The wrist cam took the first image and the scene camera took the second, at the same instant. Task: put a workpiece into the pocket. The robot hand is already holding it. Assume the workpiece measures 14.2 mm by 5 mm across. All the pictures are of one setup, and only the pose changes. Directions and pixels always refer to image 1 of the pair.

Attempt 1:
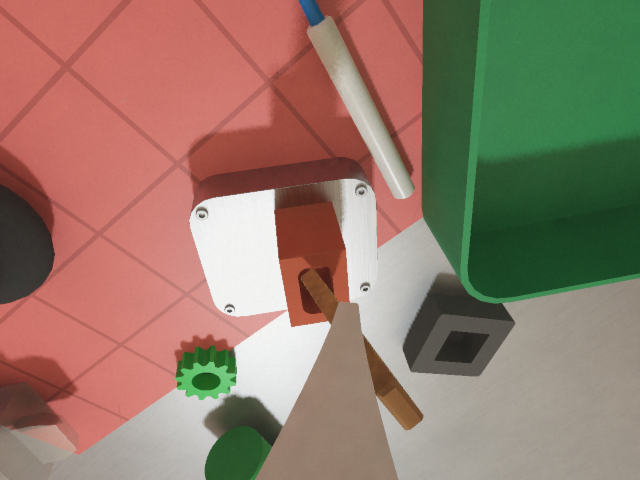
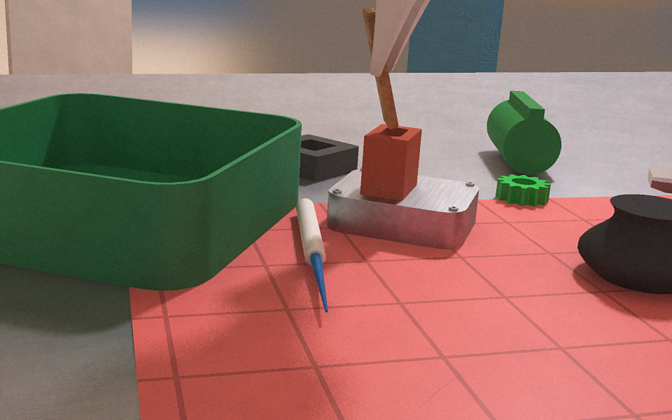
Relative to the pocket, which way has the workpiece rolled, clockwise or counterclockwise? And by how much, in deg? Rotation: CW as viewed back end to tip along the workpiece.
25° counterclockwise
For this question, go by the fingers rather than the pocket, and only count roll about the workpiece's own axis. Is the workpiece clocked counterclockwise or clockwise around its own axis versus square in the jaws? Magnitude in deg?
30° counterclockwise
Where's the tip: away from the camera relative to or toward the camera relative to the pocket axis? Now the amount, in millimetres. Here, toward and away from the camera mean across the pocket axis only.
6 mm toward
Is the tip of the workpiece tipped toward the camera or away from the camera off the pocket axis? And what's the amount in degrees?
12° away
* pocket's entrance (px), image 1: x=317, y=290
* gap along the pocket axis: 4 mm

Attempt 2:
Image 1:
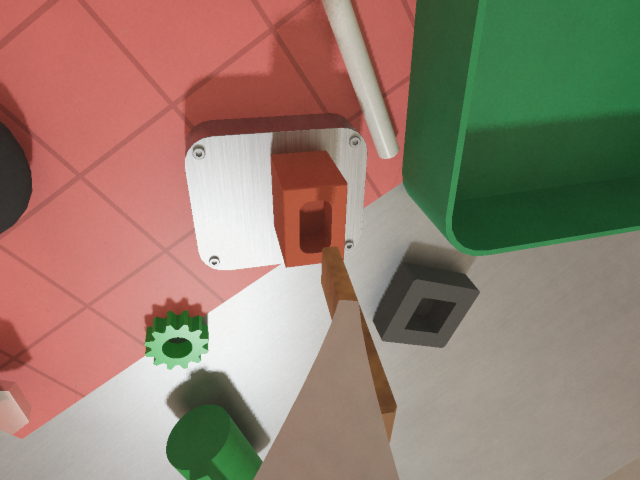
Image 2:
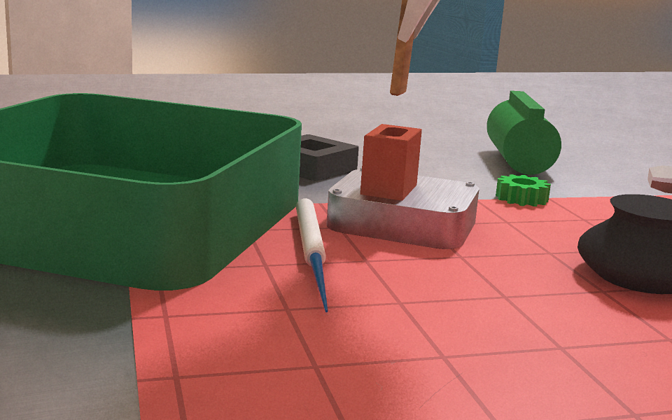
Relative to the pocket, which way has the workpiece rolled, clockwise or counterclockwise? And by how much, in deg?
0°
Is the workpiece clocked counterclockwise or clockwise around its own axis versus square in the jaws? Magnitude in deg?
0°
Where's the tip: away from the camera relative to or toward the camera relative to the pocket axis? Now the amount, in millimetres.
2 mm away
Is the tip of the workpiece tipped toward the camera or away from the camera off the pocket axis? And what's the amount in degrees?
1° toward
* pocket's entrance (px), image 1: x=315, y=228
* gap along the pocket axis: 18 mm

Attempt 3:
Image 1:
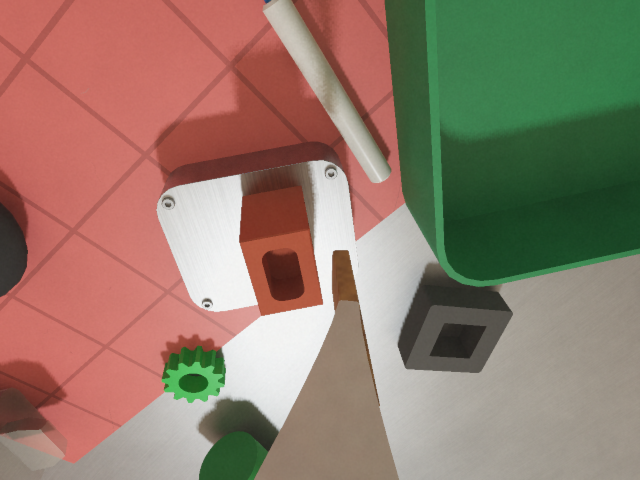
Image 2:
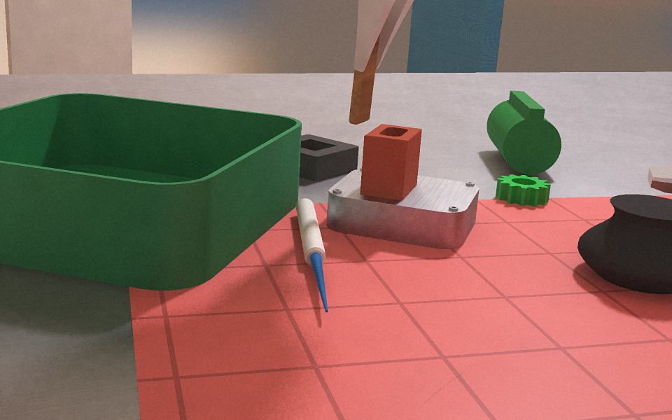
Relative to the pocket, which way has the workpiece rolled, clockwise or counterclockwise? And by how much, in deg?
9° clockwise
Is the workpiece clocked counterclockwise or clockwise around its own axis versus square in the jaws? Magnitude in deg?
0°
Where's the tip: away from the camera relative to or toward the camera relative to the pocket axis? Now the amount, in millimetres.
2 mm toward
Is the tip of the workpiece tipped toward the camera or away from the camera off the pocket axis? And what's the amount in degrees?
1° away
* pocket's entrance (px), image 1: x=283, y=275
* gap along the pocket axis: 3 mm

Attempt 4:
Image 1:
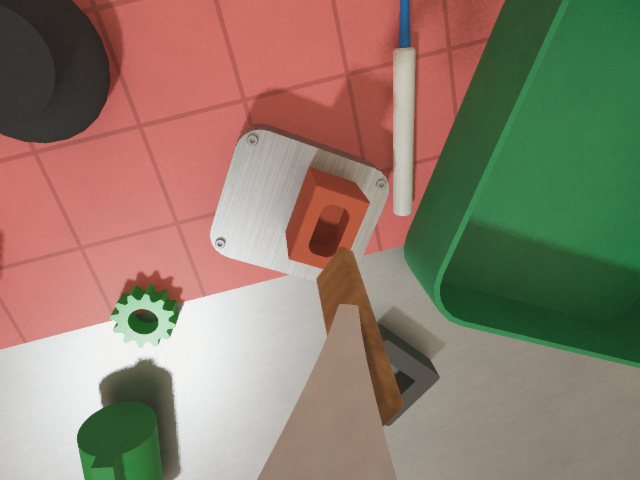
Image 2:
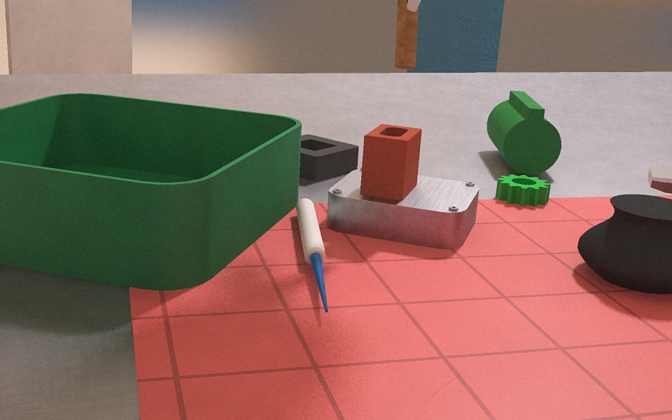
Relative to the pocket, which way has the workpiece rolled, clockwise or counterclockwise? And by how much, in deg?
10° clockwise
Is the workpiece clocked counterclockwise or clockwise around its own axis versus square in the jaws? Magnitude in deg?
31° clockwise
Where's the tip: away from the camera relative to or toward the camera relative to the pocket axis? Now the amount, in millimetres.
2 mm toward
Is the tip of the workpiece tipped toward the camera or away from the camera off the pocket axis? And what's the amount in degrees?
10° toward
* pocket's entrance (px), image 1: x=329, y=231
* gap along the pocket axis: 30 mm

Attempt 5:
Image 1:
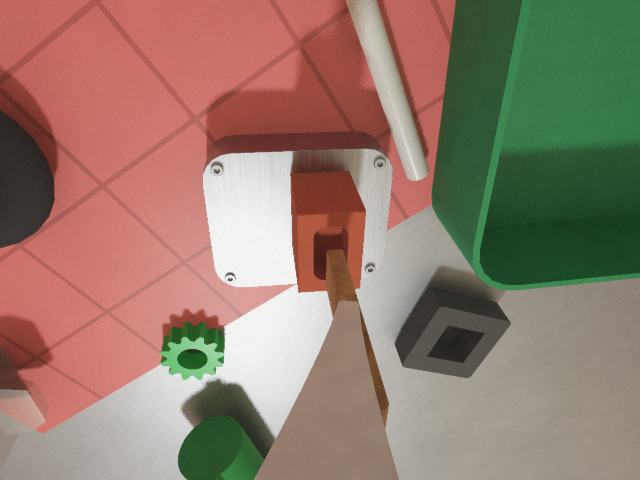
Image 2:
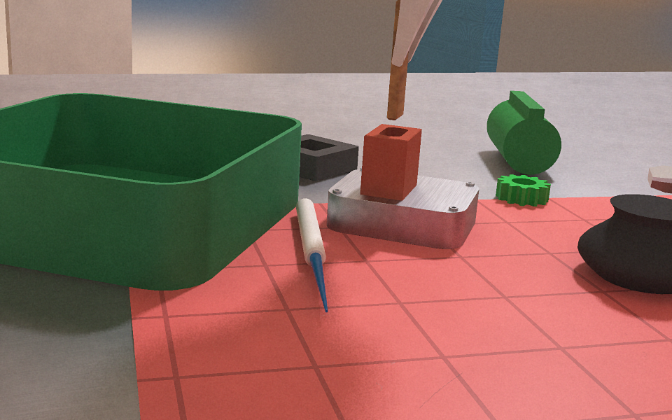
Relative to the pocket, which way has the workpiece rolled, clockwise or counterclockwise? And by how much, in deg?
0°
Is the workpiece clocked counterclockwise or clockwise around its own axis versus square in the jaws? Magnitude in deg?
0°
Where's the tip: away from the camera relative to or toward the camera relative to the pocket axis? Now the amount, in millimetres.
0 mm
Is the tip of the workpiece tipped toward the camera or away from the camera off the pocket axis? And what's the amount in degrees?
0°
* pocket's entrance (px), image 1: x=330, y=254
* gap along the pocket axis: 7 mm
